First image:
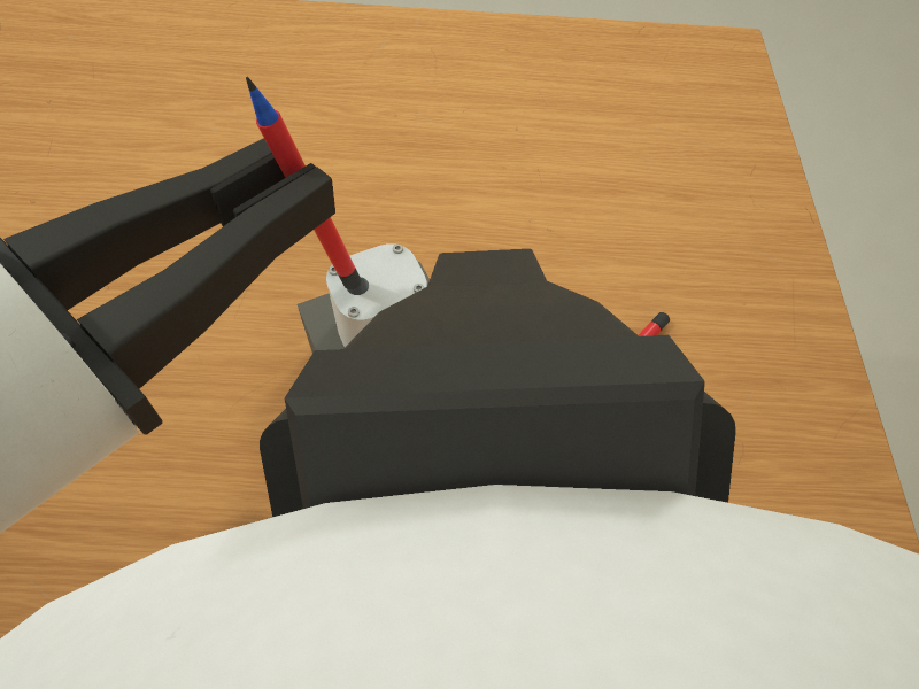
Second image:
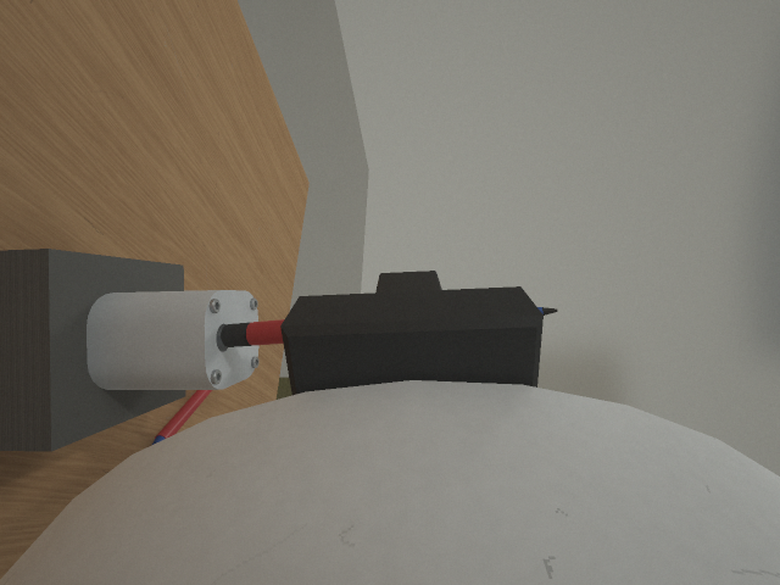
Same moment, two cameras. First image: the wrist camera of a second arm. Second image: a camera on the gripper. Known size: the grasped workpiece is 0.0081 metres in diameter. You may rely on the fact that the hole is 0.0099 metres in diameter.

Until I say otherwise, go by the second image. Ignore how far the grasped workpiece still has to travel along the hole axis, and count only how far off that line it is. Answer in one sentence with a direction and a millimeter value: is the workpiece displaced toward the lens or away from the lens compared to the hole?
It is displaced 1.8 mm toward the lens.
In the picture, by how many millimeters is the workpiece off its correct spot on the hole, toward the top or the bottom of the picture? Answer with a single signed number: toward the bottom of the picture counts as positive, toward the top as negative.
-0.7 mm
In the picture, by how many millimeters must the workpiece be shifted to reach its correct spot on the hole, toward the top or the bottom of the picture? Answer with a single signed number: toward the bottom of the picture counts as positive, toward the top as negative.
+0.7 mm
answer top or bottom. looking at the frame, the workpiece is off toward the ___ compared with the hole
top
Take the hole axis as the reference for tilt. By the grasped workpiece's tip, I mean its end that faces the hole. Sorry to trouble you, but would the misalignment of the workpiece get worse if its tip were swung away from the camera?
Yes
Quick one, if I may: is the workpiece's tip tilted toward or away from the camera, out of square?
Away
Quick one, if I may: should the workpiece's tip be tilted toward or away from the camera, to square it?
Toward
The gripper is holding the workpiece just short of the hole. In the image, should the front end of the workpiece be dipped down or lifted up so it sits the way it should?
up
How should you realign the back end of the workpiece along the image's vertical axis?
Tilt it down
